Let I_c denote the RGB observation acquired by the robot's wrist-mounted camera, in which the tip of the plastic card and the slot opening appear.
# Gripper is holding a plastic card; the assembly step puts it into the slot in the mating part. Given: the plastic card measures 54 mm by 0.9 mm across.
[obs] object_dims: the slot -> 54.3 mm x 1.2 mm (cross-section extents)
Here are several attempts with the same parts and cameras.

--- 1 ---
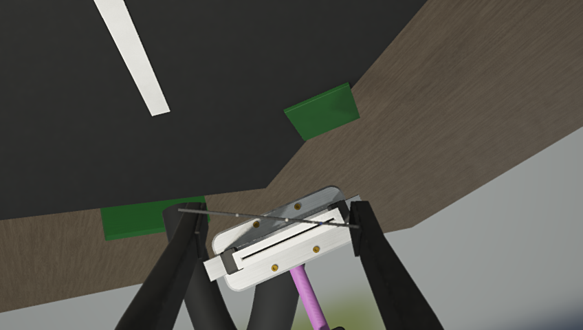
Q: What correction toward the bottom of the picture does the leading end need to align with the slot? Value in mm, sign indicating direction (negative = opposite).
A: 9.3
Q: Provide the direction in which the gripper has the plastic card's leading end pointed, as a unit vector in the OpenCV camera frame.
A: [0.06, 0.12, 0.99]

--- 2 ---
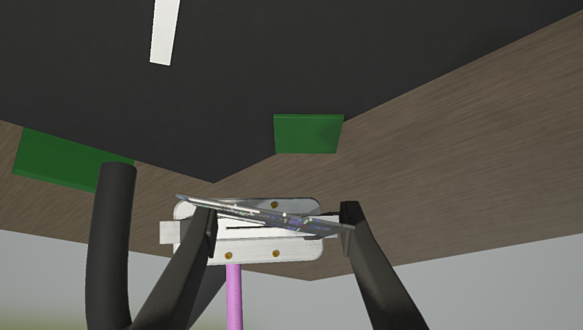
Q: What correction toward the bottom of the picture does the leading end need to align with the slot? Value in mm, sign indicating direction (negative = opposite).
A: -0.4
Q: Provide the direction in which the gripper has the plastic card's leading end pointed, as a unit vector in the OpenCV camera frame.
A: [-0.03, 0.18, 0.98]

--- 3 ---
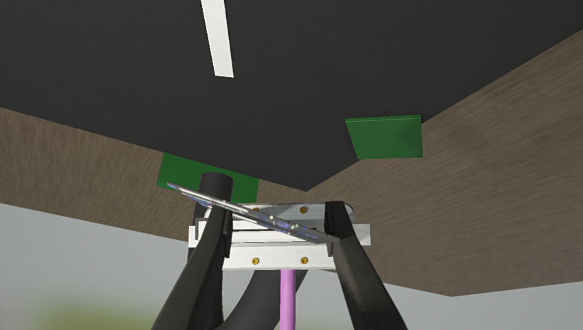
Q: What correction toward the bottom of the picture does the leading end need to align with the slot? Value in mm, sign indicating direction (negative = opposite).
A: 1.6
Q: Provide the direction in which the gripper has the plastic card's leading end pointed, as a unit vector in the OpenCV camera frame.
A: [-0.03, 0.18, 0.98]

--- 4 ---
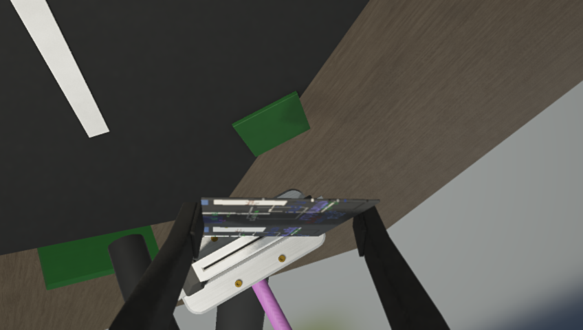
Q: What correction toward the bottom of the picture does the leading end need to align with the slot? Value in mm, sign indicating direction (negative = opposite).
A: 2.1
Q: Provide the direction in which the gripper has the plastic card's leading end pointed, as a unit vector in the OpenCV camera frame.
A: [-0.17, 0.27, 0.95]
